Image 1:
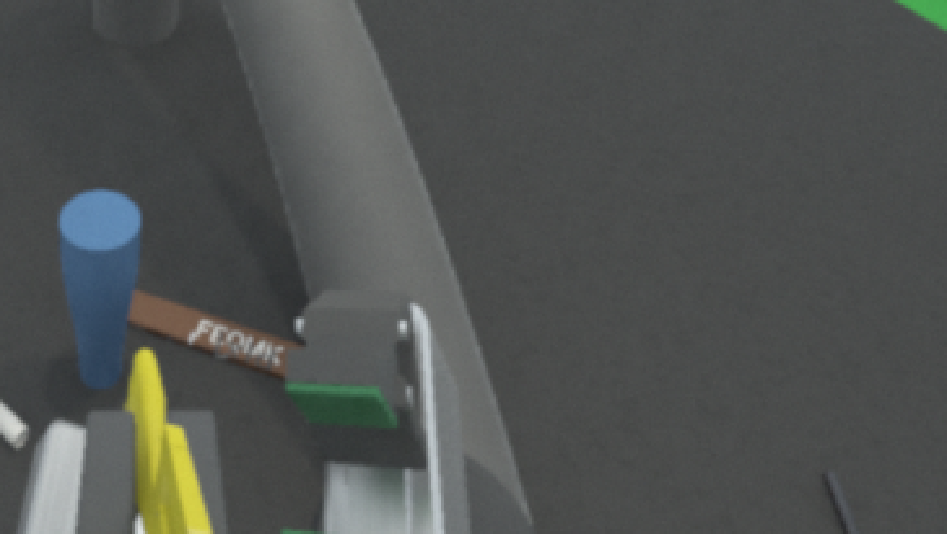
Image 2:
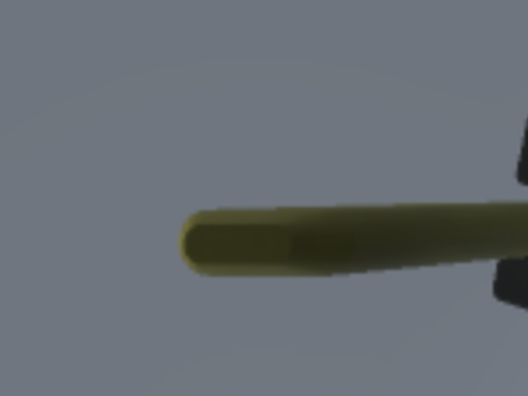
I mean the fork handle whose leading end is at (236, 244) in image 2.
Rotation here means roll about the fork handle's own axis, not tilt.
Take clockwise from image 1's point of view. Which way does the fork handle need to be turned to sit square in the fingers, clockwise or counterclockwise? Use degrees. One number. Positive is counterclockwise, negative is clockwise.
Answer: 13
